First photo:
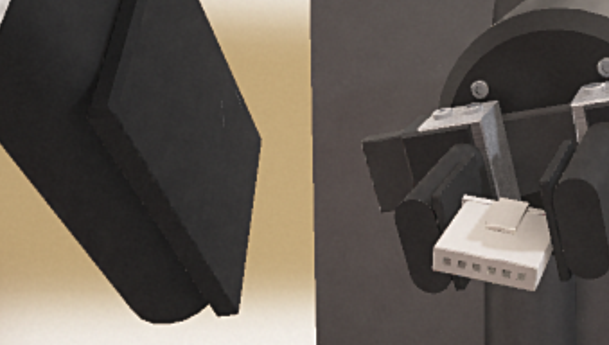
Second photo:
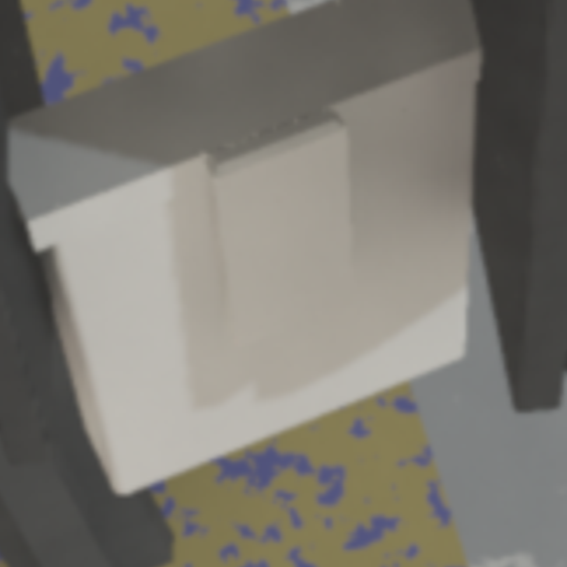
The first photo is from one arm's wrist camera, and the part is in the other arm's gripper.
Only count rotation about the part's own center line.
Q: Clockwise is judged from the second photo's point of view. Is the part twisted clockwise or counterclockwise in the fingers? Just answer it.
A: Counterclockwise

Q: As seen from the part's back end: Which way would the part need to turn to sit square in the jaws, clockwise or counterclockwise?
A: Clockwise

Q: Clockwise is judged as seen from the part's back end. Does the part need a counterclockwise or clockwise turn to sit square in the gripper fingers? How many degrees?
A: Clockwise, 19°
